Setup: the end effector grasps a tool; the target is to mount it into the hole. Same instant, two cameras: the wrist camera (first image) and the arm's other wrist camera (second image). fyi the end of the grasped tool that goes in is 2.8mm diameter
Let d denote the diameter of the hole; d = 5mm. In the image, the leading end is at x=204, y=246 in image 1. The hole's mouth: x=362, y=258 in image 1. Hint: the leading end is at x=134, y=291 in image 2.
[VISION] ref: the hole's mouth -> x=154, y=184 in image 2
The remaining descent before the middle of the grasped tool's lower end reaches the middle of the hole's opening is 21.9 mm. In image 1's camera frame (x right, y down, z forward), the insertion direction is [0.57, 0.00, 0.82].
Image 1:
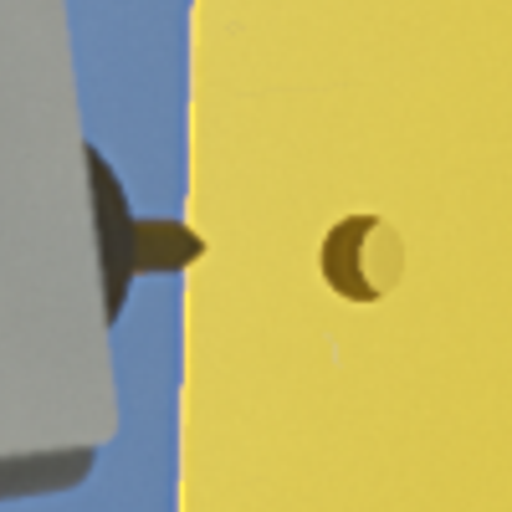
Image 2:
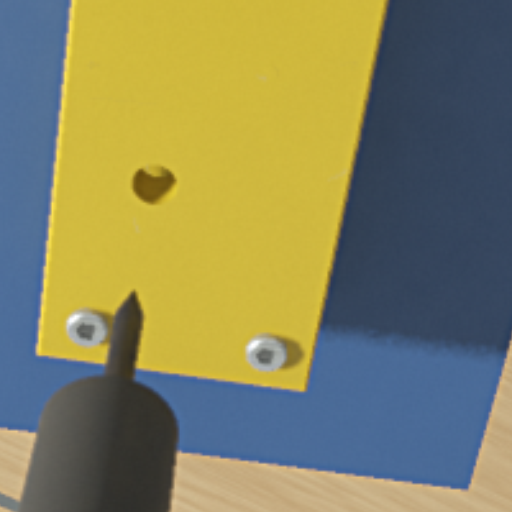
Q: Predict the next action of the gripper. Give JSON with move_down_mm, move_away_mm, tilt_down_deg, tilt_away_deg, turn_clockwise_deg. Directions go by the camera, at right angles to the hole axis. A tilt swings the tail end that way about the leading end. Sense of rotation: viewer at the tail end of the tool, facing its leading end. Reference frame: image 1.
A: {"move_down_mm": 0.7, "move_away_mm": 0.0, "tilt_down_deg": 0, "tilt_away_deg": 0, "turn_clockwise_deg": 0}
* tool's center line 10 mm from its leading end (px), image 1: x=120, y=246
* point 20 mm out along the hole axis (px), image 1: x=220, y=259
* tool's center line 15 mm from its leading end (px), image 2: x=117, y=387
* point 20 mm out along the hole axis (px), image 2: x=135, y=286
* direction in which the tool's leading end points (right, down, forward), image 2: [0.00, -0.50, 0.87]
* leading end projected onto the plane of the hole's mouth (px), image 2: x=154, y=179
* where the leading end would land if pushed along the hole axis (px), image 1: x=361, y=246
